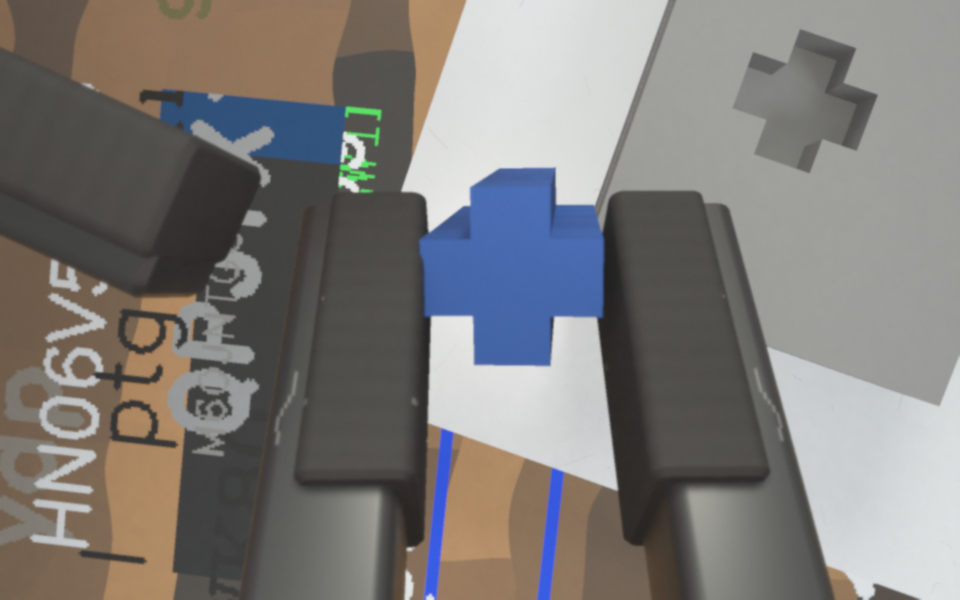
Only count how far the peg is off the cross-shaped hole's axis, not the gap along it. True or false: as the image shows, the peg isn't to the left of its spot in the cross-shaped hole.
False
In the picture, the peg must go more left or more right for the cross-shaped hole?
More right
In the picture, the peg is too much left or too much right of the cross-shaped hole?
Too much left
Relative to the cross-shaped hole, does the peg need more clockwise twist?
Yes.
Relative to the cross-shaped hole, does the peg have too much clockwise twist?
No.
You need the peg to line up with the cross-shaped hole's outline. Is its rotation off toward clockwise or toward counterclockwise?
It's off toward counterclockwise.
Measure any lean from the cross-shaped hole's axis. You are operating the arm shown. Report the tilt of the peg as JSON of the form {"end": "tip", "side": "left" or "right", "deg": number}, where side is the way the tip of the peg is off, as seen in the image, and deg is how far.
{"end": "tip", "side": "right", "deg": 4}
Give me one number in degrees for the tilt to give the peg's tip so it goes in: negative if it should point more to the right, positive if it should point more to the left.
+4°
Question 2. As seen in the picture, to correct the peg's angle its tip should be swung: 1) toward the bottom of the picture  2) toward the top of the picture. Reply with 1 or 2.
1
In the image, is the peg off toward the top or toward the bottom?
Bottom
